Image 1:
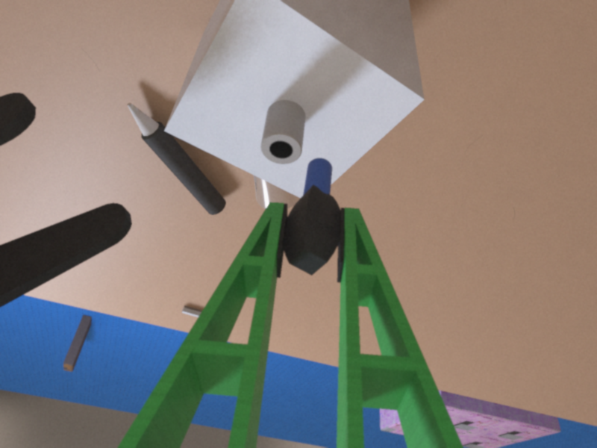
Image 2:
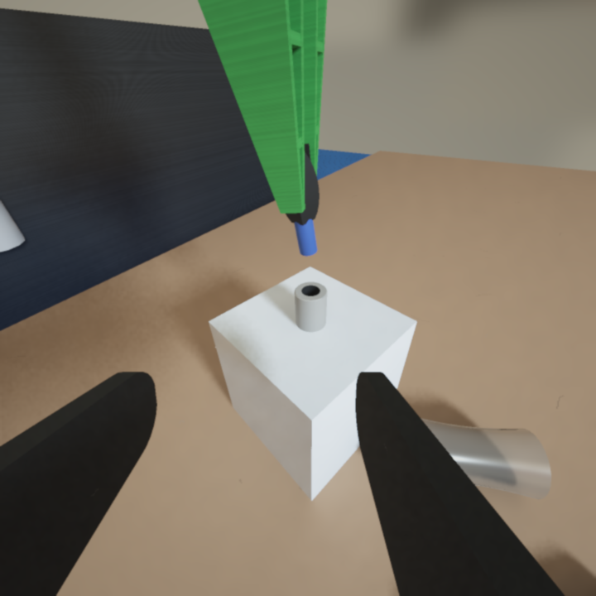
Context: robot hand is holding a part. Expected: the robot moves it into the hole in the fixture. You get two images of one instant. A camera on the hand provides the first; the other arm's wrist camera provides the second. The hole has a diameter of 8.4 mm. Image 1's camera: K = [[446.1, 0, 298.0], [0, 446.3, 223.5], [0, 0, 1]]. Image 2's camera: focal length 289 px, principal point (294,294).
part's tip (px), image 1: (319,167)
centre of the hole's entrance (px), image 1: (281,149)
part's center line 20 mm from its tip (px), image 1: (314,208)
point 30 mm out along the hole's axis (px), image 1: (271,216)
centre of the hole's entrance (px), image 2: (310,290)
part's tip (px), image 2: (308,251)
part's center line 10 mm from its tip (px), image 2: (305,231)
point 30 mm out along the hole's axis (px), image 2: (310,226)
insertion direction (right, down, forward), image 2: [0.03, 0.80, 0.60]
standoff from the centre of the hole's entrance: 11.5 mm
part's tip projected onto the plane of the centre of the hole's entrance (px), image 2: (308,272)
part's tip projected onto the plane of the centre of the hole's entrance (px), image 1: (321,143)

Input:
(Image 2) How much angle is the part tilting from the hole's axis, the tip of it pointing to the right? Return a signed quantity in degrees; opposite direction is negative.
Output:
8

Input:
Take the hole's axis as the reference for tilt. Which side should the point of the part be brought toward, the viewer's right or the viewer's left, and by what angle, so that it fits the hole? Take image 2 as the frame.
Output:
The viewer's left, 8°

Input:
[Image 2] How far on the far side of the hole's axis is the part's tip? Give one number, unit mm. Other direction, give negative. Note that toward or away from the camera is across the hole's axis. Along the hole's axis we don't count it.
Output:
14.4
